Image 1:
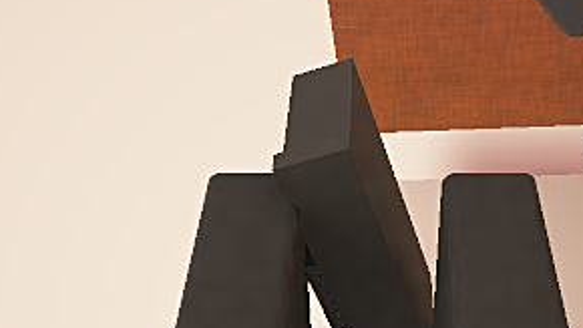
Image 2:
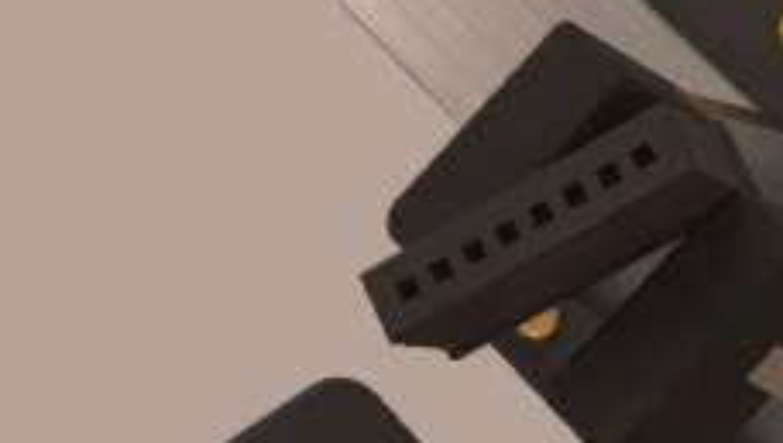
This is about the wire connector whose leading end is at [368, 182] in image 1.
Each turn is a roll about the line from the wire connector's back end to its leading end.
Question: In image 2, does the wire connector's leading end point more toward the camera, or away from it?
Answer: toward
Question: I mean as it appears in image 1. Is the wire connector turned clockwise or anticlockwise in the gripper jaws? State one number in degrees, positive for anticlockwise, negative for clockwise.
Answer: 18.0
